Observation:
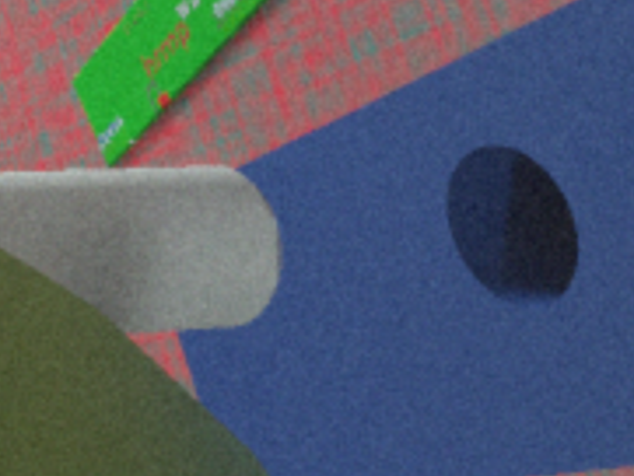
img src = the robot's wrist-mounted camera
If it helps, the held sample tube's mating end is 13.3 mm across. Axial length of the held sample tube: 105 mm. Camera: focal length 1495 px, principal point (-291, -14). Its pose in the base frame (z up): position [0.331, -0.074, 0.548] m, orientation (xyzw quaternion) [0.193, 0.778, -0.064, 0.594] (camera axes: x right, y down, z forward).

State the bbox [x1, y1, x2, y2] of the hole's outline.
[447, 145, 578, 307]

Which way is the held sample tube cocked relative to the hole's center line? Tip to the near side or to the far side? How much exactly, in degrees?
far side, 6 deg

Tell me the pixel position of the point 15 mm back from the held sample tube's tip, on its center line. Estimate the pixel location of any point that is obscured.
(79, 252)

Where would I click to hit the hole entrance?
(509, 225)

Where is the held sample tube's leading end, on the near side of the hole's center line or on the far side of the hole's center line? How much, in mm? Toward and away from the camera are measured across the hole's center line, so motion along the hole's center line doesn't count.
far side, 4.8 mm

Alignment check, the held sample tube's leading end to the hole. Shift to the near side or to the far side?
near side

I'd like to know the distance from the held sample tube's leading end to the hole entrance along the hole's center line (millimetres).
23.5 mm

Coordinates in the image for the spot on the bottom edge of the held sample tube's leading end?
(246, 317)

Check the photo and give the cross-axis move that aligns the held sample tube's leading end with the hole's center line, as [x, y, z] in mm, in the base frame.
[-4.5, 3.7, 0.0]

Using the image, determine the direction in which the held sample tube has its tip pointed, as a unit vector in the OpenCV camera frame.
[0.94, 0.02, 0.34]

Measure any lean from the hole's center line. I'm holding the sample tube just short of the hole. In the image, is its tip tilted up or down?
Down

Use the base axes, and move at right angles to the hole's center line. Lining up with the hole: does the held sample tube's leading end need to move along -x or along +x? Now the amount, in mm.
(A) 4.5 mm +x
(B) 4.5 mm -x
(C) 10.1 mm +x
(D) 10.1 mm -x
B

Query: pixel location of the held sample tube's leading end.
(232, 245)

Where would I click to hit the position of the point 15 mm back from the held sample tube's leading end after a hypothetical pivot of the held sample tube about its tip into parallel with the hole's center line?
(75, 278)

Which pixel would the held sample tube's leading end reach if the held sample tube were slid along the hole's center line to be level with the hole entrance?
(457, 197)

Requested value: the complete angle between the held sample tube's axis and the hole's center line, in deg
9 deg
